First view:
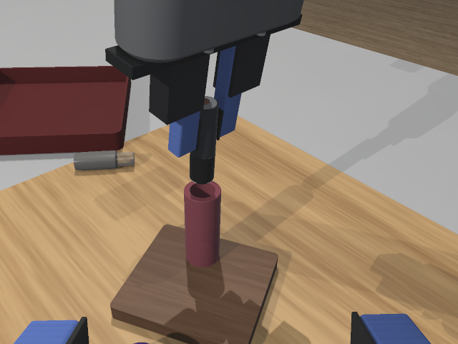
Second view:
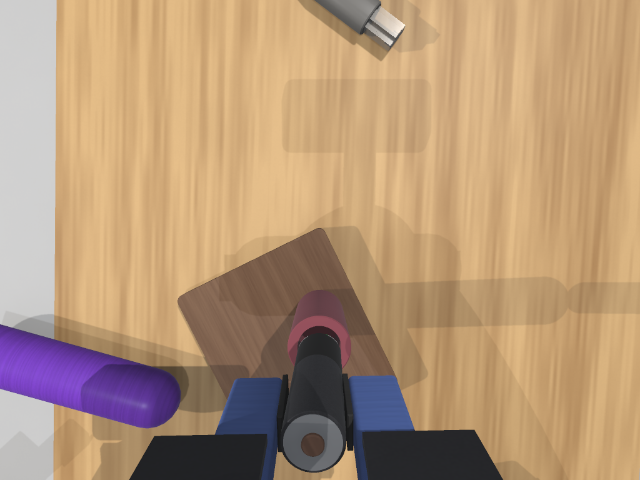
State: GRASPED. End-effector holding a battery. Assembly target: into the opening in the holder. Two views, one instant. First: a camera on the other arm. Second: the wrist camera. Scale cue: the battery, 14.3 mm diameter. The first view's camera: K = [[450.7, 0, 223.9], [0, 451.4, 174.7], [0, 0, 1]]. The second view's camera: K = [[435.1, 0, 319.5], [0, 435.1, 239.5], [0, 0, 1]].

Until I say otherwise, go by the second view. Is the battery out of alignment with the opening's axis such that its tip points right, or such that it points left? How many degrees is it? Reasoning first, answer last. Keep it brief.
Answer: Tip at (319, 353)
50 mm back along its center line: (312, 442)
If it were straight, that would be at (318, 426)
The difference has a component of 5.3 px left
At about 4.69 px/mm, that's 5.3 / 4.69 = 1.1 mm
Its tail end leans asin(1.1 / 50) = 1° that way, so its tip points right
Answer: 1° right
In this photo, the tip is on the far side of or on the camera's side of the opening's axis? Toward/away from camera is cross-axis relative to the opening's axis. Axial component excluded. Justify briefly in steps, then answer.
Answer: The second view: tip at (319, 353), opening at (319, 347)
The first view: tip at (201, 176), opening at (202, 189)
Let g be the gap along the axis, d the offset away from the second view's camera, and s the offset to the right in the second view
s ≈ 0.0 mm
In the second view it looks 2.0 mm out along the axis: 0.29 g + 0.96 d = 2.0
In the first view it looks 7.6 mm out along the axis: 0.79 g - 0.46 d + 0.41 s = 7.6
Solving: g = 9.2 mm, d = -0.7 mm
Answer: camera's side
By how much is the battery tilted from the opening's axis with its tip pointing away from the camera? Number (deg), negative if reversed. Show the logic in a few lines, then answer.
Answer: Tip at (319, 353)
50 mm back along its center line: (312, 442)
If it were straight, that would be at (318, 426)
The difference has a component of 16.4 px away from the camera
At about 4.58 px/mm, that's 16.4 / 4.58 = 3.6 mm
Its tail end leans asin(3.6 / 50) = 4° that way, so its tip points towards the camera
Answer: -4
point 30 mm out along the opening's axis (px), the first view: (202, 147)
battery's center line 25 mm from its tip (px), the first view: (203, 142)
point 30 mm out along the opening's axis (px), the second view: (319, 379)
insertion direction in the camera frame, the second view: [0.00, -0.05, 1.00]
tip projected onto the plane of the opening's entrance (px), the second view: (319, 345)
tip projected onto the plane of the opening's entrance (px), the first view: (201, 189)
